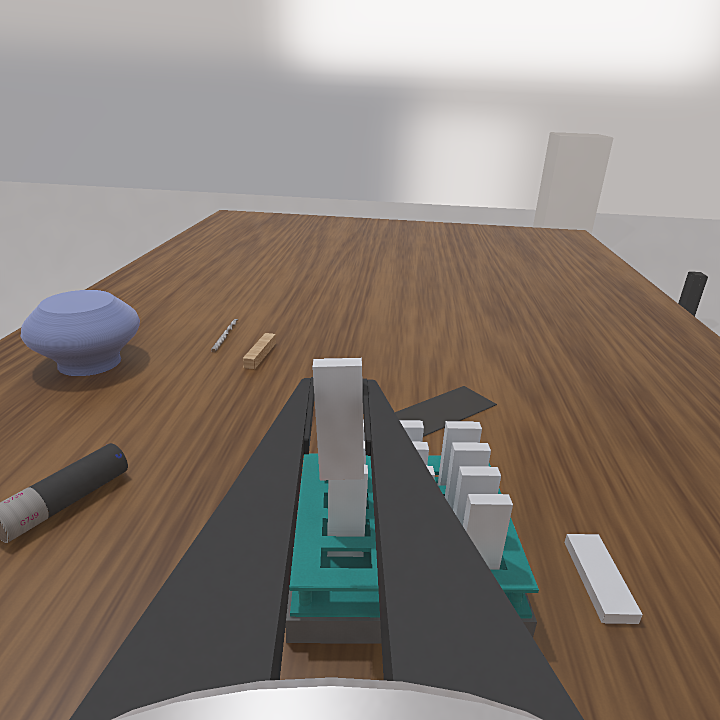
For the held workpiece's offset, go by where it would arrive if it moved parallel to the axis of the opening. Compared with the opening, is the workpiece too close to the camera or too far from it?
Too close
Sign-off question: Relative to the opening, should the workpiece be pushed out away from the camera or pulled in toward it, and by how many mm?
Out away from the camera, 2.6 mm
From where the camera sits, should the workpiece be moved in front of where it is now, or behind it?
behind
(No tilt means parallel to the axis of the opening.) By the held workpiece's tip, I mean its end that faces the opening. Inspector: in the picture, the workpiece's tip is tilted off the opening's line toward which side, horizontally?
Right
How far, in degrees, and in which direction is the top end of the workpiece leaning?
3° to the left
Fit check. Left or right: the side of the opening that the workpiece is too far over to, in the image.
Left
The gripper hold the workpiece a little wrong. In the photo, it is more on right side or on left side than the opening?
Left side
